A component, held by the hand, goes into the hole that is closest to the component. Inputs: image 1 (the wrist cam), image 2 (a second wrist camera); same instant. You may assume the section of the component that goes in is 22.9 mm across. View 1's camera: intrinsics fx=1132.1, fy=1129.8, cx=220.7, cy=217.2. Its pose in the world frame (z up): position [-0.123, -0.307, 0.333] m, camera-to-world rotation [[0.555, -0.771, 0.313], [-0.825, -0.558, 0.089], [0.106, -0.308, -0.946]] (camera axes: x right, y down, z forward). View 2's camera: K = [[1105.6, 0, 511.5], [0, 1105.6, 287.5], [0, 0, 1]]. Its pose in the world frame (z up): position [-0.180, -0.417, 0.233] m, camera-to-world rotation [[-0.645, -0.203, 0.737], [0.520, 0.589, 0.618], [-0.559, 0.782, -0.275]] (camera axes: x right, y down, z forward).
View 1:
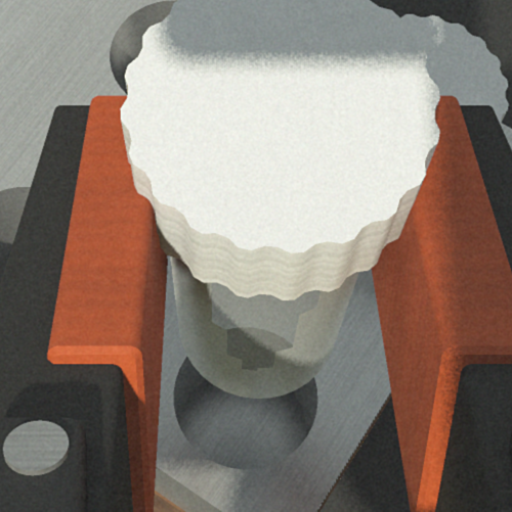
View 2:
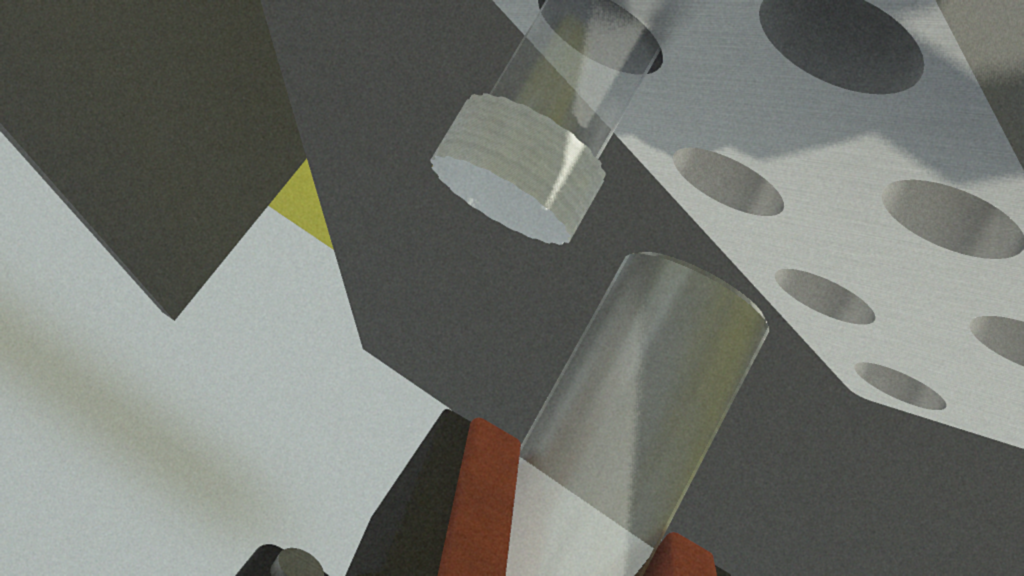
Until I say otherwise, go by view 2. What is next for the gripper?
It's lined up and straight, so push it straight in.
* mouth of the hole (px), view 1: [245, 396]
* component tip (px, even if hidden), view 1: [257, 322]
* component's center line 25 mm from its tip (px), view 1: [264, 263]
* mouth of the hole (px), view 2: [839, 42]
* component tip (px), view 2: [698, 290]
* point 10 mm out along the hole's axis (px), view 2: [810, 96]
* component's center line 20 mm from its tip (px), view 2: [633, 412]
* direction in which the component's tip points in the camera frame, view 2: [0.49, -0.85, 0.19]
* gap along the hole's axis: 4.4 cm
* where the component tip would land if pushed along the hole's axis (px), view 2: [832, 40]
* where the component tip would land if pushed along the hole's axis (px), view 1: [250, 393]
